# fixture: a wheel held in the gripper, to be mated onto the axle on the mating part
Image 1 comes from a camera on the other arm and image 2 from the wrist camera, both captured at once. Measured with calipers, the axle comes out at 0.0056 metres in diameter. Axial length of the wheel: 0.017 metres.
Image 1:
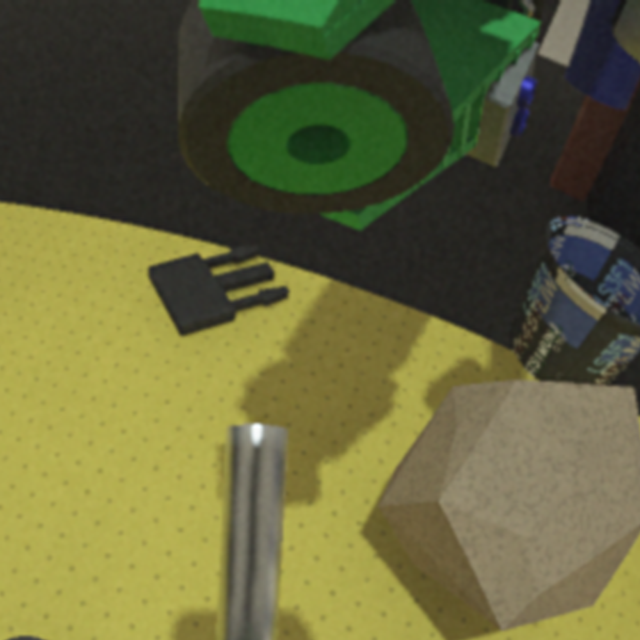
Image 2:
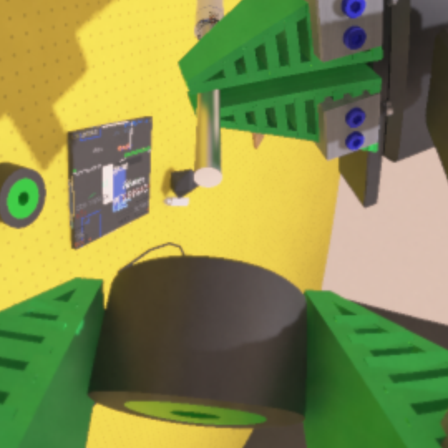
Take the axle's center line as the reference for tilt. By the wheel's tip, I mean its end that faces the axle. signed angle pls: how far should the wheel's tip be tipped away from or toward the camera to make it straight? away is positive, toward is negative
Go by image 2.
+5°

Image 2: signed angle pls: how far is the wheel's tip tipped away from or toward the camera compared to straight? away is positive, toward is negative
-5°

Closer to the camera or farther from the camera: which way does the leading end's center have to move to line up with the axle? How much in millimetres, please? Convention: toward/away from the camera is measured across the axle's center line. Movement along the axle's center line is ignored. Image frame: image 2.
farther, 5.5 mm

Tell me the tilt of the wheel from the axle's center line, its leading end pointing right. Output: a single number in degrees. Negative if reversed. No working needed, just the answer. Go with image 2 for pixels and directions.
5

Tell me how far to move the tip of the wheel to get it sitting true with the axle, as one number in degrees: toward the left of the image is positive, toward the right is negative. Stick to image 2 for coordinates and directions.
5°

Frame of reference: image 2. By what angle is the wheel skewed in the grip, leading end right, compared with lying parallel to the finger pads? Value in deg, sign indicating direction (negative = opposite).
4
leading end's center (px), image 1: [318, 145]
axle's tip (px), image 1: [256, 429]
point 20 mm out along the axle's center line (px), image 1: [263, 228]
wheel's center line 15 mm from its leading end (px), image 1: [303, 54]
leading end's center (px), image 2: [208, 299]
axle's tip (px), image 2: [207, 177]
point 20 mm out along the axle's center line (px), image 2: [206, 263]
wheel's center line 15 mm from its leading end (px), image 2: [196, 403]
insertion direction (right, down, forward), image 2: [0.02, -0.72, 0.69]
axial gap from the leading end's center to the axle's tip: 29.7 mm
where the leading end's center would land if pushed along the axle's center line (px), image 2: [209, 157]
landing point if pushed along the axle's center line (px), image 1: [318, 430]

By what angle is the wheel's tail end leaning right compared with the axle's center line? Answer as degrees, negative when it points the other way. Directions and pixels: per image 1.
-4
